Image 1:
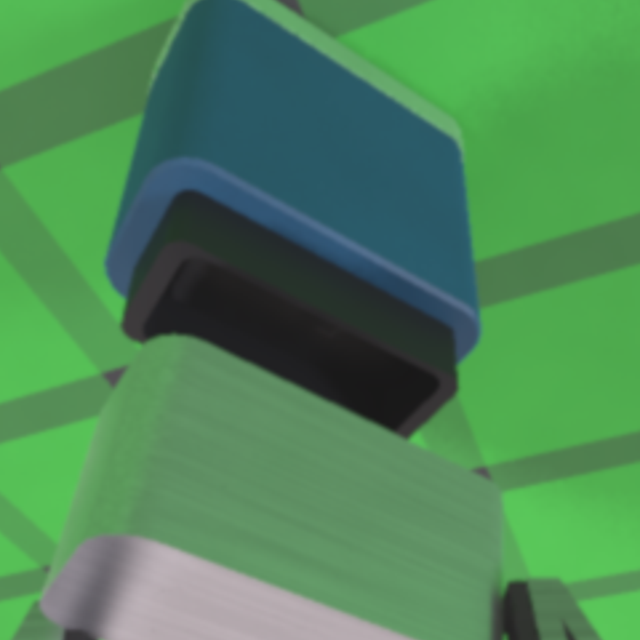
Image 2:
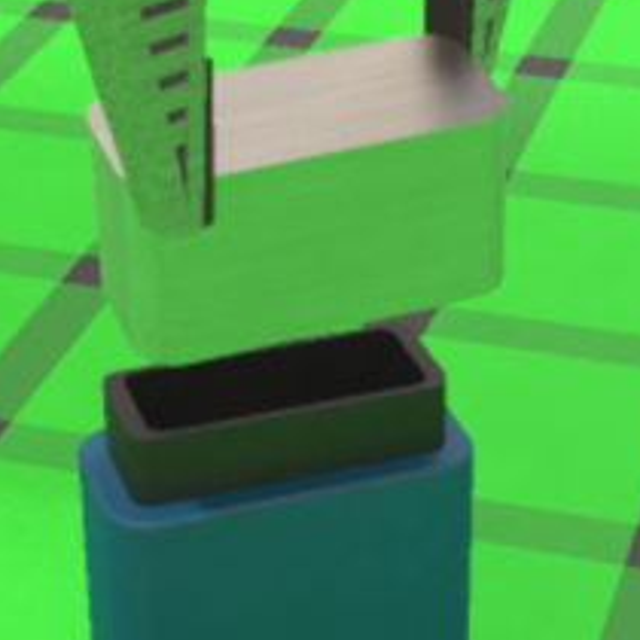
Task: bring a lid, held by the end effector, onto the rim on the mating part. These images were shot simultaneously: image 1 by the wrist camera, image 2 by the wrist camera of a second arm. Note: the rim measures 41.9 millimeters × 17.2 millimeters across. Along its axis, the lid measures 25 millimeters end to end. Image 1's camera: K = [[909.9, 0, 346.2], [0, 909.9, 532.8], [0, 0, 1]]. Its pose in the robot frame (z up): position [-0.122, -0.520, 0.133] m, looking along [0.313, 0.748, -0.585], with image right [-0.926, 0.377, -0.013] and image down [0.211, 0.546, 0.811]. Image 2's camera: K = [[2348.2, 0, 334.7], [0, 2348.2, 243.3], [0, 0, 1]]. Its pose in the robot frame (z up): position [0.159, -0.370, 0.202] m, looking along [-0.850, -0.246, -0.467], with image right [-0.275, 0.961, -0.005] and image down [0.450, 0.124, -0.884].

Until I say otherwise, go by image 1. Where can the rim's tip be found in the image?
(295, 359)
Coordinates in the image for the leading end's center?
(306, 463)
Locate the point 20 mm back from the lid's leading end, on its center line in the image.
(284, 608)
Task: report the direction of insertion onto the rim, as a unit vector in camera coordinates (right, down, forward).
[0.01, -0.81, 0.58]
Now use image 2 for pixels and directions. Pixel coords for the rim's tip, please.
(274, 378)
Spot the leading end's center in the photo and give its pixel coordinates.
(303, 282)
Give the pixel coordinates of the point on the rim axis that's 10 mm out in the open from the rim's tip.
(273, 310)
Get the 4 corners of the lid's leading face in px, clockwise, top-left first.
(92, 274), (446, 198), (518, 289), (144, 375)
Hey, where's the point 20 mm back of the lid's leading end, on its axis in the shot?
(298, 142)
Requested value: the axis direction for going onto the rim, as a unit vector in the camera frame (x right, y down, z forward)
[0.01, 0.88, 0.47]
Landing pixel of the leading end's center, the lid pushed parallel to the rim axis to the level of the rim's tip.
(305, 381)
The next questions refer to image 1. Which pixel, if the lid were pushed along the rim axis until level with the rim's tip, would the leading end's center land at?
(310, 379)
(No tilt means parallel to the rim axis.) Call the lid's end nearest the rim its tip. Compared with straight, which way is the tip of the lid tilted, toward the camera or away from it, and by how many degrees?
Toward the camera, 3°
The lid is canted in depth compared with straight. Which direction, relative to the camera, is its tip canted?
Toward the camera
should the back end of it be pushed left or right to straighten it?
right
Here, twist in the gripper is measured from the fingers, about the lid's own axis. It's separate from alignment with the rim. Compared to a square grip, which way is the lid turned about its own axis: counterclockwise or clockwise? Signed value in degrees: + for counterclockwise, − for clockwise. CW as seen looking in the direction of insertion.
-31
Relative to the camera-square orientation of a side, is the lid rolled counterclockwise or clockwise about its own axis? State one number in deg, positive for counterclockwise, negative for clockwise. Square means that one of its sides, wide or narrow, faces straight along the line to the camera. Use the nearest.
-24
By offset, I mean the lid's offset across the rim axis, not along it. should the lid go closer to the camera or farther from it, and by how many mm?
closer to the camera, 3.3 mm
